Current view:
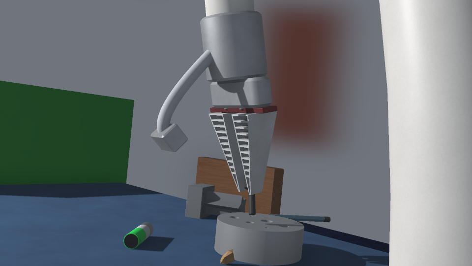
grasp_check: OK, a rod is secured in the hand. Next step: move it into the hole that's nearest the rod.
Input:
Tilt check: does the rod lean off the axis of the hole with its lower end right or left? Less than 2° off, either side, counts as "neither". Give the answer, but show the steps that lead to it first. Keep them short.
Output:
Lower end at (252, 214)
20 mm back along its center line: (251, 198)
If it were straight, that would be at (253, 198)
The difference has a component of 1.9 px left
At about 0.83 px/mm, that's 1.9 / 0.83 = 2.3 mm
Its top leans asin(2.3 / 20) = 7° that way, so its lower end points right
So: right
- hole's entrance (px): (249, 222)
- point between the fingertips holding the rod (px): (250, 191)
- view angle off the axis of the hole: 79°
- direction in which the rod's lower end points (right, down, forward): [0.01, 0.94, -0.34]
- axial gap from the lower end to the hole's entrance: 9.9 mm
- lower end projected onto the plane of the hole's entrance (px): (251, 223)
